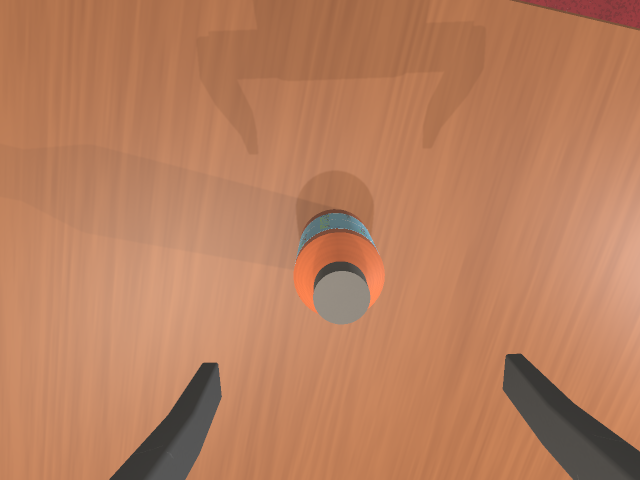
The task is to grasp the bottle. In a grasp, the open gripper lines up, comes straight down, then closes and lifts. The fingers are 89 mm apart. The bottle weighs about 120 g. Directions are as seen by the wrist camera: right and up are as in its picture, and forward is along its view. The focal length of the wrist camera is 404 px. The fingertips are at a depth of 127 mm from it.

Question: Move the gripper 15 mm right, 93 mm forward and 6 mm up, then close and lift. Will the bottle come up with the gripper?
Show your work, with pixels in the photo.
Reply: Open fingertips: [289, 309] and [453, 304]
Their height above the table: 83 mm
Way in: clear.
The fingers overlap it by 20 mm from their tips.
They meet a corner or a slope.
That's too steep for friction to hold.
Answer: No

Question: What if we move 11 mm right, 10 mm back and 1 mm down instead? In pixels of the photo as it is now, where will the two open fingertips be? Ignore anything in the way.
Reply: [251, 395] and [559, 386]

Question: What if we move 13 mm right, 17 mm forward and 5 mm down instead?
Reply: [268, 376] and [518, 369]
